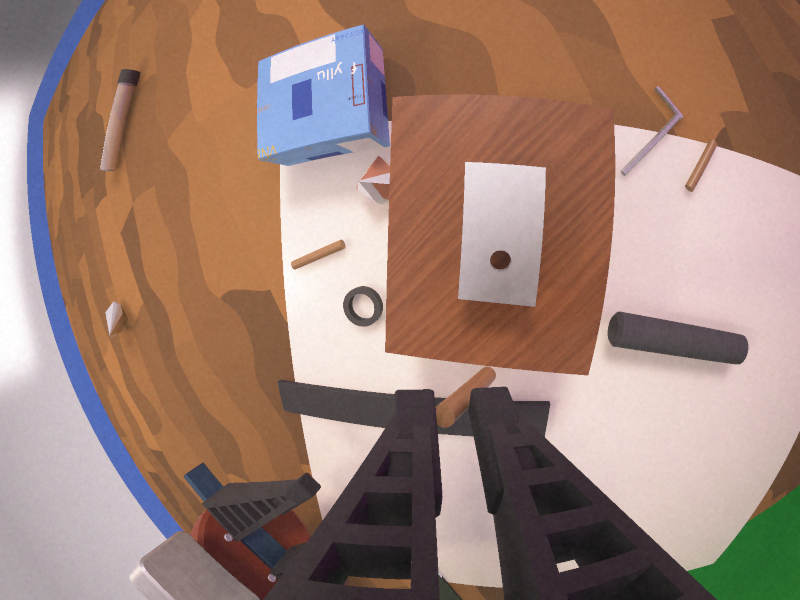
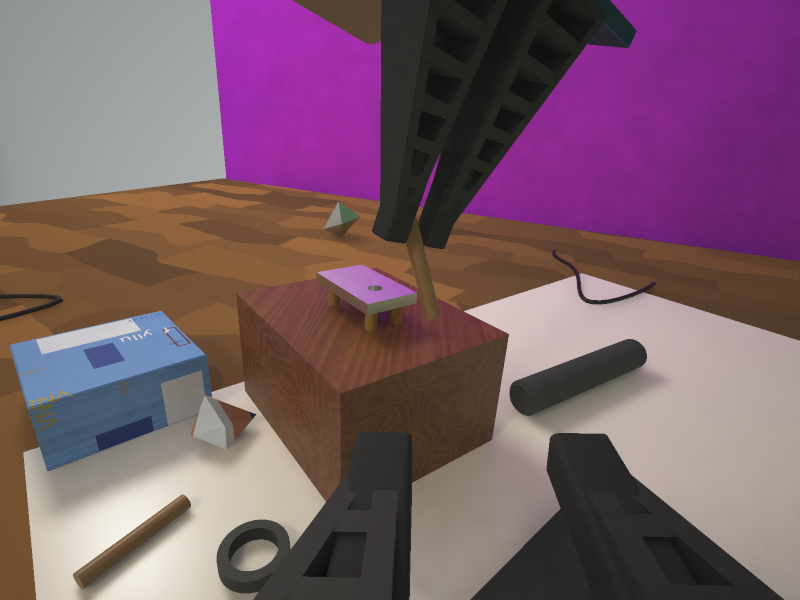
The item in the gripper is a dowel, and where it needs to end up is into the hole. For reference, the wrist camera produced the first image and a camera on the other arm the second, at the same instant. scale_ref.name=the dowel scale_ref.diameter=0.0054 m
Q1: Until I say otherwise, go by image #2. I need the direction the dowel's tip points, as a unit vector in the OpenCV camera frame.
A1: [0.25, 0.88, 0.41]

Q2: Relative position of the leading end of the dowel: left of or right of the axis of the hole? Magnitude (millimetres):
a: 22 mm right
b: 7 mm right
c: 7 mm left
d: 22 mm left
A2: a

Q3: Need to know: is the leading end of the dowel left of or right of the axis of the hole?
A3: right

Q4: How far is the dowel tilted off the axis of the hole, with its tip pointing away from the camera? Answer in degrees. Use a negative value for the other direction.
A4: +3

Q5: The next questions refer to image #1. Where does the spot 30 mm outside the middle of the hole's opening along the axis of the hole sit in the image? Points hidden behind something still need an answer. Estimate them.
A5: [504, 278]

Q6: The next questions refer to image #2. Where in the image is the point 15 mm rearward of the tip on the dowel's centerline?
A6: [422, 275]

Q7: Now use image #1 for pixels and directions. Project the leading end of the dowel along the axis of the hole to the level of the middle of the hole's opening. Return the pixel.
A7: [487, 372]

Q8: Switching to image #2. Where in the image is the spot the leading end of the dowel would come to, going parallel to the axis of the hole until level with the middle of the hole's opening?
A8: [432, 320]

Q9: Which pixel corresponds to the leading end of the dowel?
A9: [432, 315]

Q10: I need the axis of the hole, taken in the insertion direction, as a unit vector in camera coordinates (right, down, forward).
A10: [-0.05, 0.92, 0.38]

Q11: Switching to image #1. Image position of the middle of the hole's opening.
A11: [500, 261]

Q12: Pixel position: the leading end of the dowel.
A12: [487, 375]

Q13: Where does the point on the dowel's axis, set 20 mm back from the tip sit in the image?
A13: [465, 395]

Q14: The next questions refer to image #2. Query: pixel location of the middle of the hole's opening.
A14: [375, 288]

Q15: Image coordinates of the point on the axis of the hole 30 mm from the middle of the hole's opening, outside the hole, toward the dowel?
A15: [377, 212]

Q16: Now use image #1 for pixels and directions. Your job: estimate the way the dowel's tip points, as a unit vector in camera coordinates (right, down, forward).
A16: [0.52, -0.05, 0.85]

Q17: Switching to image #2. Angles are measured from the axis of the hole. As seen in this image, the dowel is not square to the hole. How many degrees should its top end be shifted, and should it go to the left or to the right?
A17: 17 degrees, to the right

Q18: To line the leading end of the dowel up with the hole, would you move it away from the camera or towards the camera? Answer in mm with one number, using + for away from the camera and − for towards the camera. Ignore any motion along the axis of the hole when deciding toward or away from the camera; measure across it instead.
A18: +27

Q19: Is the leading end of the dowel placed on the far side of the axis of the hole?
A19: no

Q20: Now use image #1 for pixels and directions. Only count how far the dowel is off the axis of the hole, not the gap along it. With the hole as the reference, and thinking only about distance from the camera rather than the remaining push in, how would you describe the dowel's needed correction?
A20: Closer to the camera

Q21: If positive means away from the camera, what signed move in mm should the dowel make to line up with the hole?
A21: -34 mm
